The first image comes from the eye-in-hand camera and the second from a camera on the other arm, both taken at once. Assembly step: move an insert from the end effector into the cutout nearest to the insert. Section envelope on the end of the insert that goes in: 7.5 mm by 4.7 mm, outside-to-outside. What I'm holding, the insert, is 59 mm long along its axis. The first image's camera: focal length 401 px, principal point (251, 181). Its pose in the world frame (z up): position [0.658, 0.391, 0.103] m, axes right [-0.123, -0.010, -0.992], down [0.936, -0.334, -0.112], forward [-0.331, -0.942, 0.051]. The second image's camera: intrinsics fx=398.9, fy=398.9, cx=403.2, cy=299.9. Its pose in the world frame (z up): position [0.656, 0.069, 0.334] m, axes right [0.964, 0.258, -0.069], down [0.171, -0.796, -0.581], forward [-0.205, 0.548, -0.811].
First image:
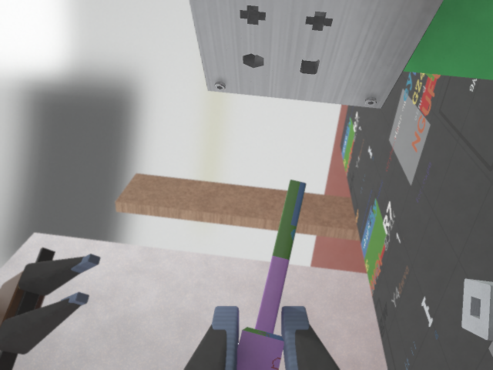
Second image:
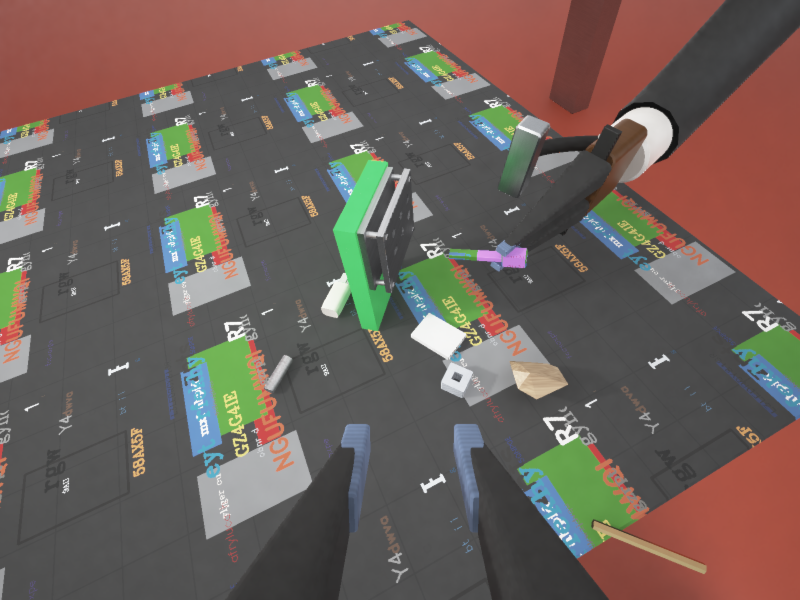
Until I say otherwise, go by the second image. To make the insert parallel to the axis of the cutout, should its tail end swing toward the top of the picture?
No
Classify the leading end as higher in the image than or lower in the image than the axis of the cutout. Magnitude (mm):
3 mm higher
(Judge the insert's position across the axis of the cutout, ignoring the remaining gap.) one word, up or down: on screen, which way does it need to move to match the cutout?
down
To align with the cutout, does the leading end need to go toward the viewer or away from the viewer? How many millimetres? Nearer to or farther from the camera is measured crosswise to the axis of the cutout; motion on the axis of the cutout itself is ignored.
2 mm toward
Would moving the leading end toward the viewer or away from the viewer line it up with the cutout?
Toward
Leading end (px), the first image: (297, 185)
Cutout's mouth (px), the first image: (309, 66)
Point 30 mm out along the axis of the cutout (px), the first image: (302, 148)
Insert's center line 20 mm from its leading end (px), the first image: (281, 253)
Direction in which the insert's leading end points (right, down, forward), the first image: [0.25, -0.91, 0.33]
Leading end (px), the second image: (449, 253)
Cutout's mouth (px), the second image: (395, 250)
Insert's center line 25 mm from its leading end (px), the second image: (481, 255)
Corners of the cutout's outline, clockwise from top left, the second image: (397, 243), (397, 248), (394, 256), (394, 251)
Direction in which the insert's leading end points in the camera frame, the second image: [-0.95, -0.09, 0.30]
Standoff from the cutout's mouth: 44 mm
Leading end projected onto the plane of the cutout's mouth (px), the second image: (397, 245)
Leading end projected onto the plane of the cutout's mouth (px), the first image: (308, 58)
